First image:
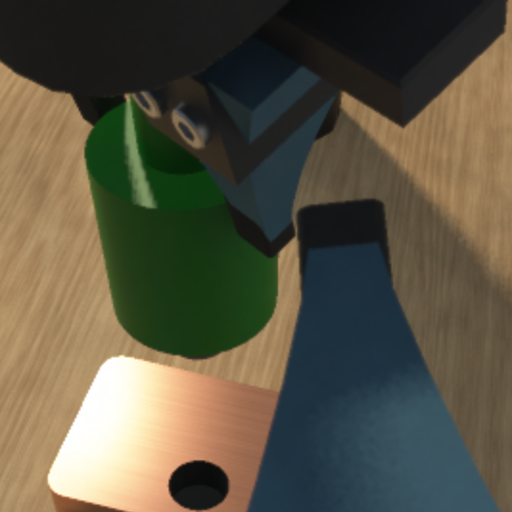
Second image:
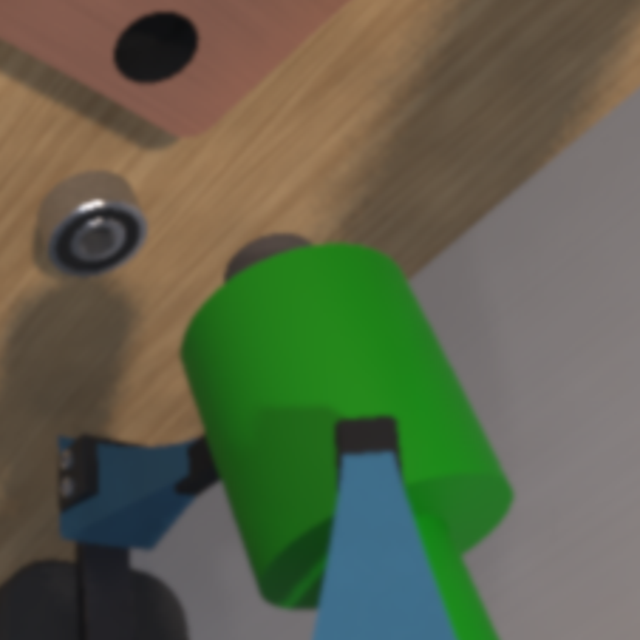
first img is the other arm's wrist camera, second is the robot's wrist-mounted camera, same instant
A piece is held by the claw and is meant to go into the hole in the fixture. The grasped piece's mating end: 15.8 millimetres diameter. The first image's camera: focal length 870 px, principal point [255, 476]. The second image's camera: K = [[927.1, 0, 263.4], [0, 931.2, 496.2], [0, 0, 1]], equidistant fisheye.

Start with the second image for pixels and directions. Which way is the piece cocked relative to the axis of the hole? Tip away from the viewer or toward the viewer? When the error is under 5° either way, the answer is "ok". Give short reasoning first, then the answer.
Tip at [269, 266]
20 mm back along its center line: [311, 363]
If it were straight, that would be at [318, 362]
The difference has a component of 2.2 px toward the viewer
At about 3.4 px/mm, that's 2.2 / 3.4 = 0.6 mm
Its back end leans asin(0.6 / 20) = 2° that way, so its tip points away from the viewer
Answer: ok
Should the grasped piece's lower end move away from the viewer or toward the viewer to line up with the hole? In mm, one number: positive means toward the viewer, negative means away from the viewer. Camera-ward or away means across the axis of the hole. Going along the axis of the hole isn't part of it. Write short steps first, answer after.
The second image: tip at [269, 266], hole at [156, 48]
The first image: tip at [198, 335], hole at [198, 485]
Let g be the gap along the axis, d the offset away from the second image's camera, and s the offset to the right in the second image
s ≈ -0.4 mm
In the second image it looks 38.9 mm out along the axis: 0.62 g + 0.79 d = 38.9
In the first image it looks 35.1 mm out along the axis: 0.57 g - 0.52 d + 0.64 s = 35.1
Solving: g = 62.3 mm, d = 0.3 mm
Answer: 0.3
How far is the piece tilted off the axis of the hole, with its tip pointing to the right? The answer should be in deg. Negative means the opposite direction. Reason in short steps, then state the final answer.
Tip at [269, 266]
20 mm back along its center line: [311, 363]
If it were straight, that would be at [318, 362]
The difference has a component of 6.6 px to the left
At about 6.72 px/mm, that's 6.6 / 6.72 = 1.0 mm
Its back end leans asin(1.0 / 20) = 3° that way, so its tip points to the right
Answer: 3
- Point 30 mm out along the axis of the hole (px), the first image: [198, 421]
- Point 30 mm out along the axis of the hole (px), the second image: [204, 137]
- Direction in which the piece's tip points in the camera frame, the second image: [-0.31, -0.85, 0.43]
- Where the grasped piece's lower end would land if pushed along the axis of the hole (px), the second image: [155, 49]
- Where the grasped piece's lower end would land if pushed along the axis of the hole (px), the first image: [198, 486]
